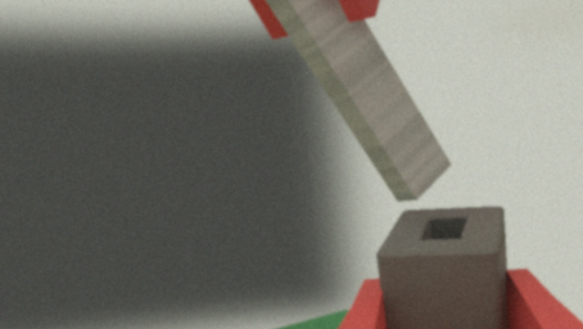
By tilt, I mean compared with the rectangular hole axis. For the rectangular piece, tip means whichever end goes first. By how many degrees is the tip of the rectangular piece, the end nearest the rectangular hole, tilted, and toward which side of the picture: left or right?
25° to the right
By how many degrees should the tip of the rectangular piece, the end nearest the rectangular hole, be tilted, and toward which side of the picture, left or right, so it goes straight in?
25° to the left
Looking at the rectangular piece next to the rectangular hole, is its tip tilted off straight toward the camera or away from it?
Its tip is tilted off away from the camera.
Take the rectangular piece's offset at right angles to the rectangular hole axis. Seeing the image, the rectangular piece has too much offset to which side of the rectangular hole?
The left
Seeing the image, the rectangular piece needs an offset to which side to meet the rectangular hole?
The right
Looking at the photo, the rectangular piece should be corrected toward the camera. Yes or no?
Yes
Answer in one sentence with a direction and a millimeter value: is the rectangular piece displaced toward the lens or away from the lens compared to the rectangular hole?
It is displaced 2 mm away from the lens.
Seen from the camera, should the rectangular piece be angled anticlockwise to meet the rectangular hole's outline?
Yes
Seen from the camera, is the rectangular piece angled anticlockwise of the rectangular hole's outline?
No
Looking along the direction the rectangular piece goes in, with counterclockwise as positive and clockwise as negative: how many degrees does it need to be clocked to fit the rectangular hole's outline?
37°
